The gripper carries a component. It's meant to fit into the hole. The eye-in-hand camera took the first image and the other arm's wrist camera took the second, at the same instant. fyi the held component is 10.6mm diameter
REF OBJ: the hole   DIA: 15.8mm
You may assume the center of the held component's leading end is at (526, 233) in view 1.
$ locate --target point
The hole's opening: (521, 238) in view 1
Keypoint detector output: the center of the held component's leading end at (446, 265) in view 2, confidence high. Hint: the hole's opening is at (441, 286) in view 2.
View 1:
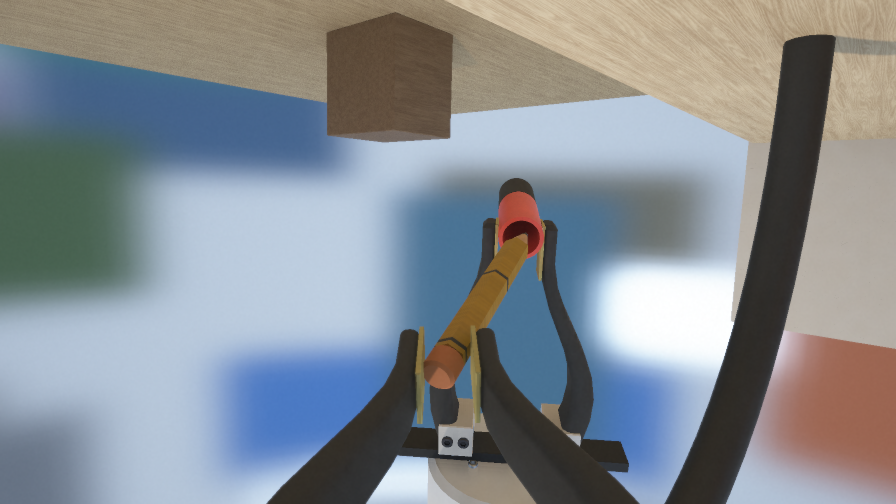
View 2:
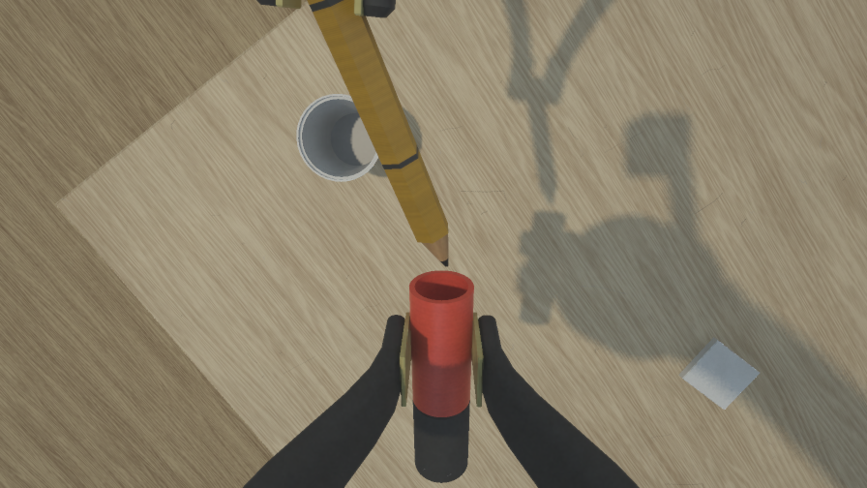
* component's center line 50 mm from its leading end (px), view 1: (483, 302)
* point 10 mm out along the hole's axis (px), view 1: (522, 246)
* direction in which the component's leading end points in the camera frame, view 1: [0.40, -0.50, 0.76]
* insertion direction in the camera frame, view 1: [0.09, -0.37, 0.92]
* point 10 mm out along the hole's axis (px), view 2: (441, 255)
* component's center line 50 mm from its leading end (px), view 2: (381, 112)
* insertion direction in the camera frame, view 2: [0.00, 0.90, 0.45]
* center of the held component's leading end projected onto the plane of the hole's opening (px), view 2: (446, 279)
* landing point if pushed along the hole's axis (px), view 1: (525, 230)
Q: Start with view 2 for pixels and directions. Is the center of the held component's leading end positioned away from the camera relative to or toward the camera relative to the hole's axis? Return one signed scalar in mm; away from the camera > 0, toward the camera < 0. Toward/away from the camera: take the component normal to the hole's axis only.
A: 3.8
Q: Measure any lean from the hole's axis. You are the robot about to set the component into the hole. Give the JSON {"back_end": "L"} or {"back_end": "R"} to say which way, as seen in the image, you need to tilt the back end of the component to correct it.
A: {"back_end": "R"}
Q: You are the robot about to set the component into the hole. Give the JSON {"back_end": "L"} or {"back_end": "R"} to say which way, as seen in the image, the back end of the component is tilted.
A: {"back_end": "L"}
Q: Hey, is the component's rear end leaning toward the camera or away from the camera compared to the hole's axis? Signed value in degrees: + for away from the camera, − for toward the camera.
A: -11
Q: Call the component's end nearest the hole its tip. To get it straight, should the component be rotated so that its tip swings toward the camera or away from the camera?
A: Toward the camera
